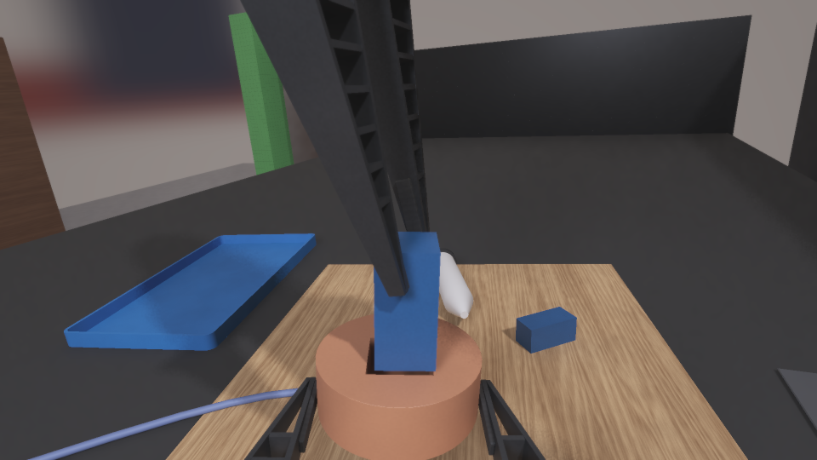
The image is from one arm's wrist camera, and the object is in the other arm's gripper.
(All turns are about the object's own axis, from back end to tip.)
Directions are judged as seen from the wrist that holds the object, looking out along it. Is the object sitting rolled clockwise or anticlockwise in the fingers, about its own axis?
anticlockwise
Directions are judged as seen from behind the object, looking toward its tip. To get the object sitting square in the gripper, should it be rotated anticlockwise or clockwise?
clockwise
